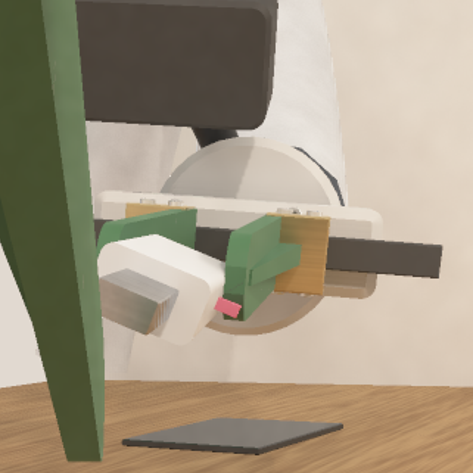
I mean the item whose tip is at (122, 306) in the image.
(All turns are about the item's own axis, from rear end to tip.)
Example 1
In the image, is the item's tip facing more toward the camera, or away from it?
toward

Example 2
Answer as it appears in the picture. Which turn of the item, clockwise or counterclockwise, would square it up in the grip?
counterclockwise
